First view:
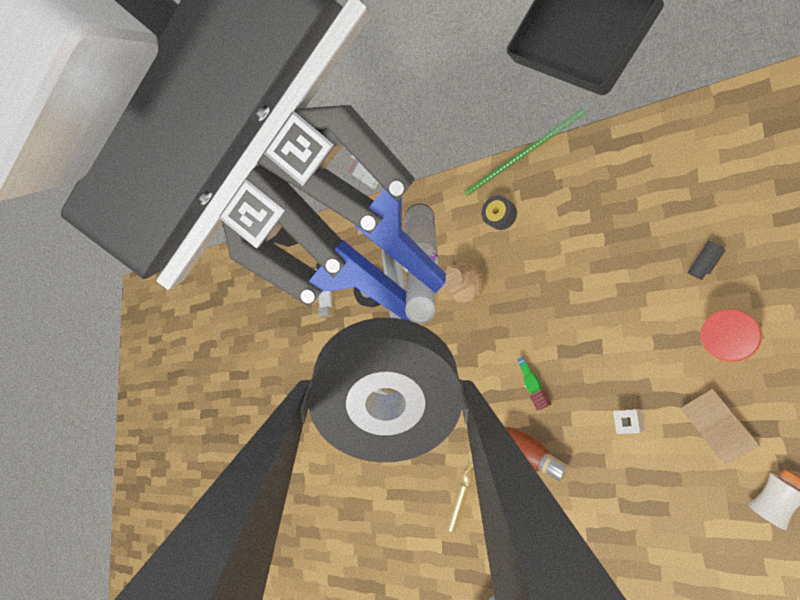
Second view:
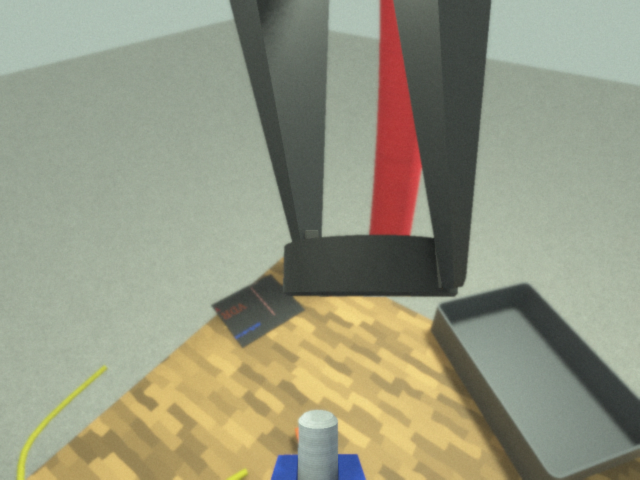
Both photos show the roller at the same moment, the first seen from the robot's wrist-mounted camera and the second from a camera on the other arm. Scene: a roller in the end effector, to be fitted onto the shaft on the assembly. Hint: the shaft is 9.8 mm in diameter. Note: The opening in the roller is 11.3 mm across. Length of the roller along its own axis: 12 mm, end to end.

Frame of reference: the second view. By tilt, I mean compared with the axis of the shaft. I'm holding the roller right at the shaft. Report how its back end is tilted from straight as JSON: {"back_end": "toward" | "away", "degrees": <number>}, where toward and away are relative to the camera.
{"back_end": "away", "degrees": 5}
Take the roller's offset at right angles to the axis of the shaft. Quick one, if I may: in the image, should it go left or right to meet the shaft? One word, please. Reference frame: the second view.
left
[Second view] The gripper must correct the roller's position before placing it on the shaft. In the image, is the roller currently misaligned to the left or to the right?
To the right
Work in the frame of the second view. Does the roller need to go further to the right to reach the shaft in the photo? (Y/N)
N
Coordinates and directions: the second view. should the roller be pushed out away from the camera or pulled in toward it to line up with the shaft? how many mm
pushed out away from the camera, 2 mm
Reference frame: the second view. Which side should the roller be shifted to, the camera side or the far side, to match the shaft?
The far side, 2 mm.
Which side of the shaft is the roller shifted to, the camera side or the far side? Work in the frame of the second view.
The camera side, 2 mm.
